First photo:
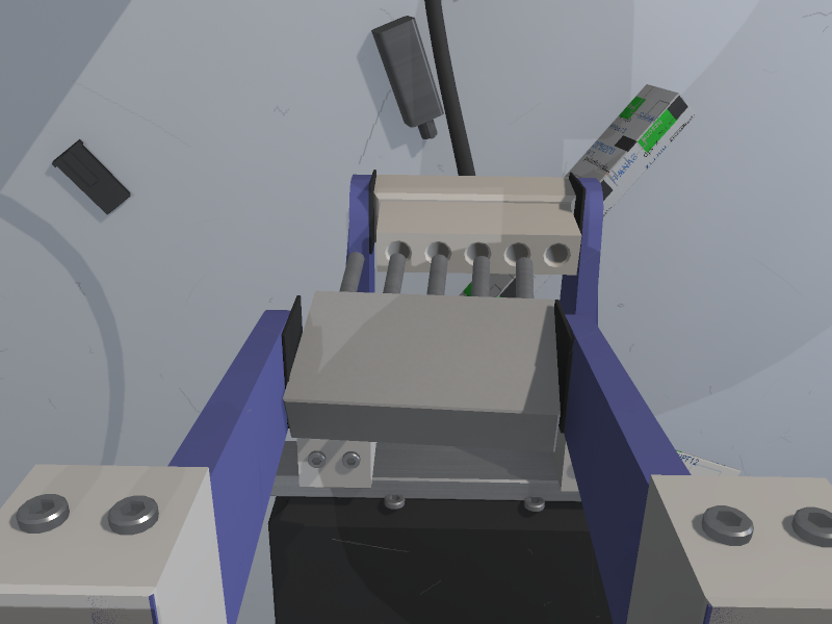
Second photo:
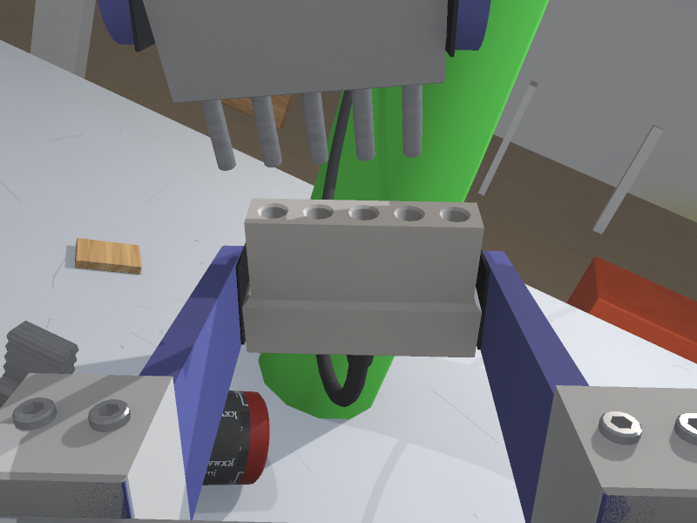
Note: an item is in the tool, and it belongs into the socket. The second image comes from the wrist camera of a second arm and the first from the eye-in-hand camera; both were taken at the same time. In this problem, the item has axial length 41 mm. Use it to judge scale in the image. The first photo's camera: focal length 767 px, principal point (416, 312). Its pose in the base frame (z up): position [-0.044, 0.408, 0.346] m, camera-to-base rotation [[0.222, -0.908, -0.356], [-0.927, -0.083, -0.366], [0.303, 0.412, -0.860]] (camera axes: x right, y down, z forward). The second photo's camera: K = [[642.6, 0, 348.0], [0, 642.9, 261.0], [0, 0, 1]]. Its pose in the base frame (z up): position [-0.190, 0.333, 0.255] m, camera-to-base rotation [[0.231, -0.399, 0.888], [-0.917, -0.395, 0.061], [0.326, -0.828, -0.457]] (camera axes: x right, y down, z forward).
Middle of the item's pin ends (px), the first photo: (439, 261)
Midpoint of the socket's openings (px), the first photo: (477, 254)
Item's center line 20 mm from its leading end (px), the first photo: (431, 332)
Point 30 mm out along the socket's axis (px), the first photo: (487, 334)
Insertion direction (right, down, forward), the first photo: [0.01, -0.51, 0.86]
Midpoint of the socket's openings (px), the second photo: (363, 212)
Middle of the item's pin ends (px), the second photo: (319, 158)
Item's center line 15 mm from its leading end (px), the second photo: (309, 79)
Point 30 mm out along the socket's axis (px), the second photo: (368, 37)
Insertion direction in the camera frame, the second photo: [-0.01, 0.83, 0.56]
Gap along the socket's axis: 9 mm
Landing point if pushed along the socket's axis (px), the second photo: (320, 203)
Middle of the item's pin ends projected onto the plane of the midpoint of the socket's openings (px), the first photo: (438, 240)
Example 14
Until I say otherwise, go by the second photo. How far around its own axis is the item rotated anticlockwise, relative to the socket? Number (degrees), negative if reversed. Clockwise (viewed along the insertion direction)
+1.9
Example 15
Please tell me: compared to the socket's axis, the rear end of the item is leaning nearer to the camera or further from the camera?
Nearer
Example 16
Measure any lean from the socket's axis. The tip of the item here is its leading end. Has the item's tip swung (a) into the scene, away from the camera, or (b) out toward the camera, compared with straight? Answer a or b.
a
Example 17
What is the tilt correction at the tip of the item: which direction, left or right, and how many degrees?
Left, 4.9°
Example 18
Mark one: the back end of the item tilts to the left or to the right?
left
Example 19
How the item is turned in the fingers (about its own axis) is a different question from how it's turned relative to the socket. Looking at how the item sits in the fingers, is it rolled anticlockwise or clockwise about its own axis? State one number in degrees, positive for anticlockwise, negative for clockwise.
+2.3
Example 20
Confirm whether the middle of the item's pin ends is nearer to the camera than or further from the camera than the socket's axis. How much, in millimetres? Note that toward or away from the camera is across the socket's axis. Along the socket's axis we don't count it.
3 mm further
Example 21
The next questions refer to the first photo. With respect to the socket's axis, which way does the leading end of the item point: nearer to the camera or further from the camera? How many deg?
10.2° nearer
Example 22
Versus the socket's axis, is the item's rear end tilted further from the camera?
Yes
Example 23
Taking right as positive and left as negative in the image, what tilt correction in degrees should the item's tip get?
-5.7°
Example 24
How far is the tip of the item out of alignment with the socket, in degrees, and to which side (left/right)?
5.7 degrees, right
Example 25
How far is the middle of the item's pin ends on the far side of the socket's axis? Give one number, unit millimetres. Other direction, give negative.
-4
